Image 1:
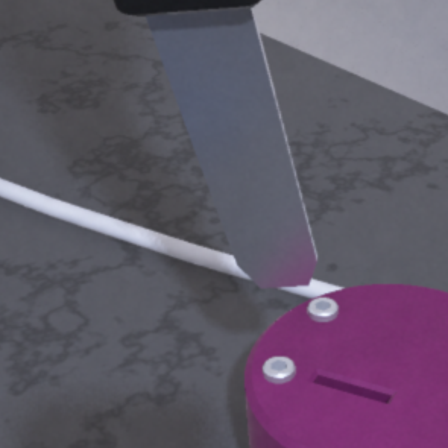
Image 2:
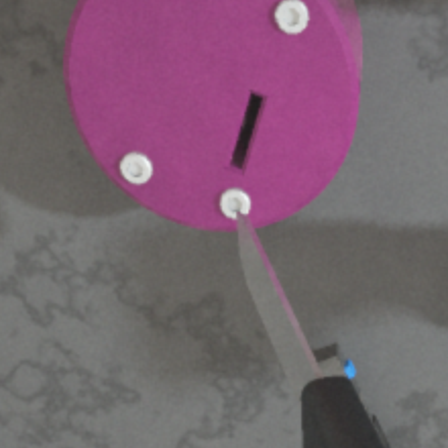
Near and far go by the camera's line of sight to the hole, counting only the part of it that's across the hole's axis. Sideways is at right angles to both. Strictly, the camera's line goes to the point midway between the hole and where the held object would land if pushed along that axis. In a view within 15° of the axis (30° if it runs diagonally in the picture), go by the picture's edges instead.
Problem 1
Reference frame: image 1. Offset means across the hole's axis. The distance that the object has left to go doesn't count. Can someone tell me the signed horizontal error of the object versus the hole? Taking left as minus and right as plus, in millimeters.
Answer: -13.0 mm
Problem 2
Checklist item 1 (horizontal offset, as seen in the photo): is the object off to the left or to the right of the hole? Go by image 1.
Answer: Left
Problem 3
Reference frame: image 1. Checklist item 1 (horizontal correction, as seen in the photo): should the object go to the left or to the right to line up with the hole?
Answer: Right
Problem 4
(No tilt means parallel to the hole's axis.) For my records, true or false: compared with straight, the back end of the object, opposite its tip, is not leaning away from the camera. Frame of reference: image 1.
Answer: True
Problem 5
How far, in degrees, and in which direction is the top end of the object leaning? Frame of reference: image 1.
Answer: 8° to the left
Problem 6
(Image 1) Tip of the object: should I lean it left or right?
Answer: Left.
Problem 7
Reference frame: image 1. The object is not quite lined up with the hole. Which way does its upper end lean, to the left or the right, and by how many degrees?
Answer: To the left, 8°
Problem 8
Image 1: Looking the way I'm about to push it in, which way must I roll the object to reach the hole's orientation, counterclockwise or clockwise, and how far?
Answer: Clockwise, 20°.
